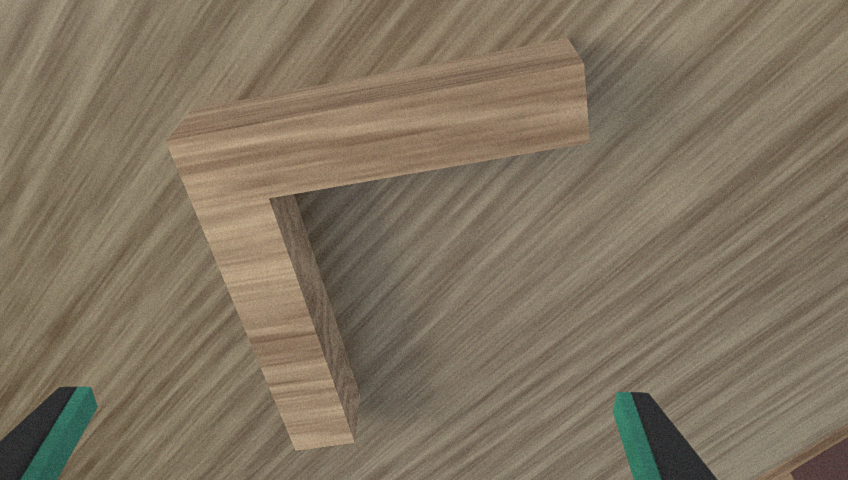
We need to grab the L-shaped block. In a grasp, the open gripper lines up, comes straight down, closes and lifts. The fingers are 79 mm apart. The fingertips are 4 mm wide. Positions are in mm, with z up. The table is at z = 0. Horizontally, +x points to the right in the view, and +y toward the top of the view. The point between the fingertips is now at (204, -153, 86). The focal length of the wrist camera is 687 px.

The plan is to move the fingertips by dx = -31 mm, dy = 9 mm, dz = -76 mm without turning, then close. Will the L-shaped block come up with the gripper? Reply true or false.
false
